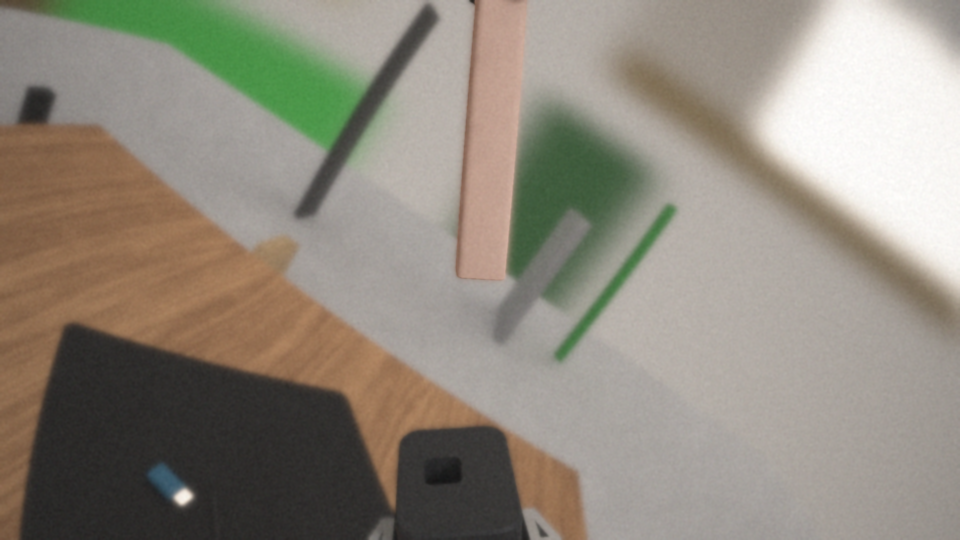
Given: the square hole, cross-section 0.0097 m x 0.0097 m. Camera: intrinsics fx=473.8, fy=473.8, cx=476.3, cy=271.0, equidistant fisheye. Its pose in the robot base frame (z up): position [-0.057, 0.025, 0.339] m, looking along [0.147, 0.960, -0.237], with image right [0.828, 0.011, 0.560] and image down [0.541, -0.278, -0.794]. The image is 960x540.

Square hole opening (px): x=442, y=470
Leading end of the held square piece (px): x=479, y=274
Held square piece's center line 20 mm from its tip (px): x=488, y=160
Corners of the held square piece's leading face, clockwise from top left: x=454, y=267, x=500, y=270, x=506, y=282, x=455, y=279
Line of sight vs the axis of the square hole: 44°
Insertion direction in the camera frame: [0.02, 0.93, 0.37]
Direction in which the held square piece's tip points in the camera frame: [-0.08, 0.97, 0.23]
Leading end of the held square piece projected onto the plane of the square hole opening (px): x=484, y=494

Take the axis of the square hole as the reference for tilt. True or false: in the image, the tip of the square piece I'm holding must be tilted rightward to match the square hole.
True

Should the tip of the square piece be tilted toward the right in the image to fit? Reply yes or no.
yes

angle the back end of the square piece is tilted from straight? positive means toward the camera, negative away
-8°

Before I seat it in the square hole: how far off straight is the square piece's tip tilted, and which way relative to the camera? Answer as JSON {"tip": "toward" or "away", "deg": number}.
{"tip": "toward", "deg": 8}

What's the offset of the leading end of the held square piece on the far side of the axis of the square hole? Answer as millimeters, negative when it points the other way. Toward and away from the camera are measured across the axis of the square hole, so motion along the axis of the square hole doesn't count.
-9.1

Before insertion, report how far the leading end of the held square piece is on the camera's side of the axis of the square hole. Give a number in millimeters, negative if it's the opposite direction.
9.1

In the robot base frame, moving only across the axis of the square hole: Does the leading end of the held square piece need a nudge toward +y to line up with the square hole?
Yes

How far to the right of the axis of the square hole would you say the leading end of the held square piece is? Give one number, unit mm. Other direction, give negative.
9.8

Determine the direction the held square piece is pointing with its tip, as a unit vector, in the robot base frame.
[0.50, -0.05, -0.87]

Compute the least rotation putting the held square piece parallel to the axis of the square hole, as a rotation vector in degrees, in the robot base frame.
[7, -6, 4]

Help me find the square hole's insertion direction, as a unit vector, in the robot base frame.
[0.58, 0.10, -0.81]
